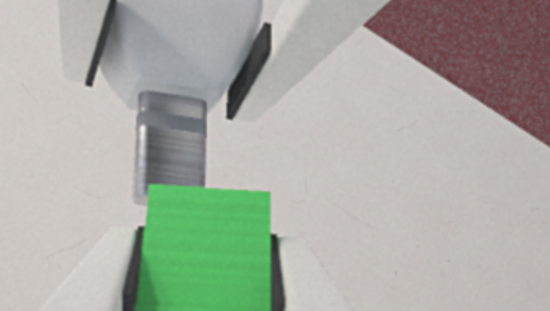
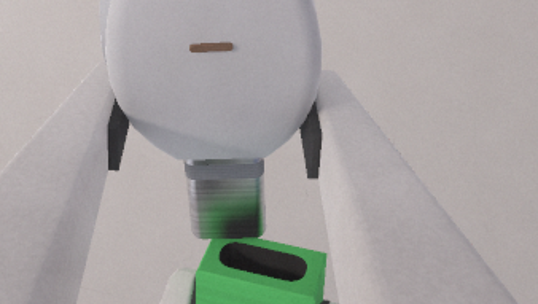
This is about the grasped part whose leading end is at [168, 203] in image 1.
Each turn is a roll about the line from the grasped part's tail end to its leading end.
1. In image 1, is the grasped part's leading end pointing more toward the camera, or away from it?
Toward

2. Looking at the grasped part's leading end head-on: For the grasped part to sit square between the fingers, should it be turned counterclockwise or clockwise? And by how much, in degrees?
0 degrees

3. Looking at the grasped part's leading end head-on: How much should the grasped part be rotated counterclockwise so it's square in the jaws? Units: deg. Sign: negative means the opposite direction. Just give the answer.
0

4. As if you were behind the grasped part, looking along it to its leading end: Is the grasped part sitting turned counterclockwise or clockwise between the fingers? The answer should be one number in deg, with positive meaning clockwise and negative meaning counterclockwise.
0
